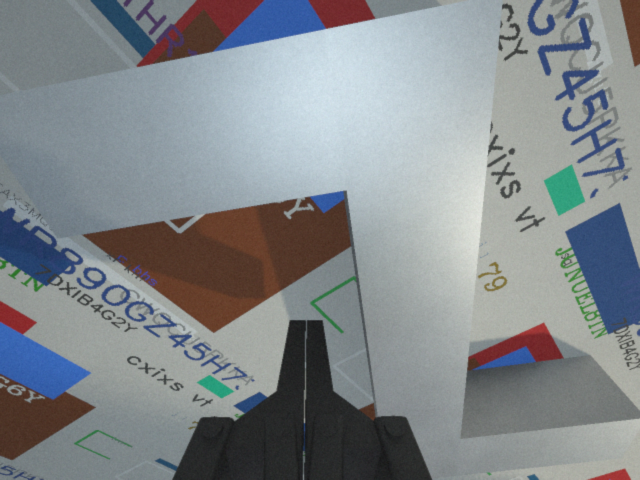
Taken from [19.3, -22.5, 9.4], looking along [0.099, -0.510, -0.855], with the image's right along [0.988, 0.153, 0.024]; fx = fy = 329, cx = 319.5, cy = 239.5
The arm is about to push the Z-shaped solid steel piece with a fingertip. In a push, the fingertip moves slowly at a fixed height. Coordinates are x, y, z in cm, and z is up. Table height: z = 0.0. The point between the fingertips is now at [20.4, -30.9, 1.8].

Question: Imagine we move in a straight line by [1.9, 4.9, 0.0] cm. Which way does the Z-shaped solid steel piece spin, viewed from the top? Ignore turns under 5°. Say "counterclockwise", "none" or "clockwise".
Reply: clockwise
